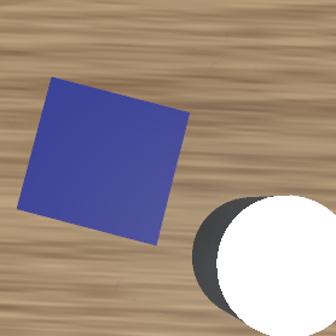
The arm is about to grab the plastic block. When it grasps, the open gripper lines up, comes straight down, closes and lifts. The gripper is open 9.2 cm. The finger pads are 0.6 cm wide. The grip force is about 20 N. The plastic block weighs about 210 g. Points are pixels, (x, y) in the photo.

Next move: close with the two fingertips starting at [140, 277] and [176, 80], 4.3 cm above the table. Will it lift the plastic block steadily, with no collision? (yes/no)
yes
